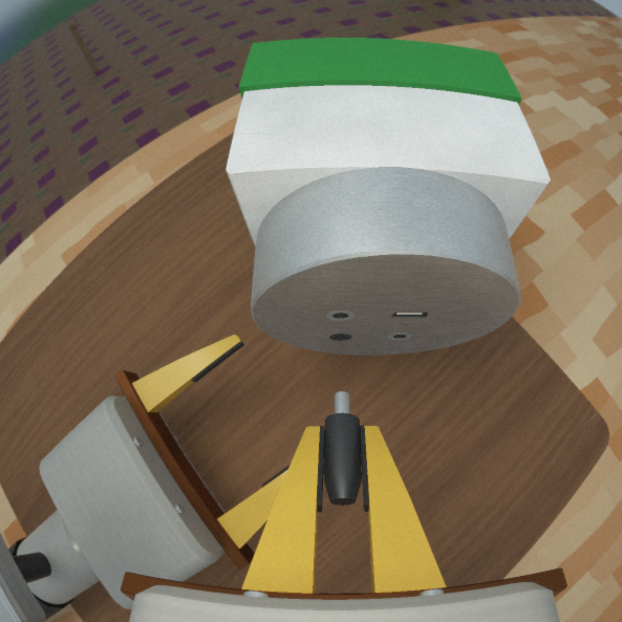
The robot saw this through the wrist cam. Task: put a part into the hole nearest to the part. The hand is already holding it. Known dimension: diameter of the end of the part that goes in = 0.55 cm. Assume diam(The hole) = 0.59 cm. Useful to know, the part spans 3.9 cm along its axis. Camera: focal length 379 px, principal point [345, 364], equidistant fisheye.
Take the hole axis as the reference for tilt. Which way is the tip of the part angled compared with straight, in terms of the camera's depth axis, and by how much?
Away from the camera, 24°
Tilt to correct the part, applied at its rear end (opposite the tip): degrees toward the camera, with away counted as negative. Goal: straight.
-24°
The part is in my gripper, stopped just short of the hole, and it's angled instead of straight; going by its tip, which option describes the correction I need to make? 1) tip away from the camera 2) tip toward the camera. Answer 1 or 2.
2
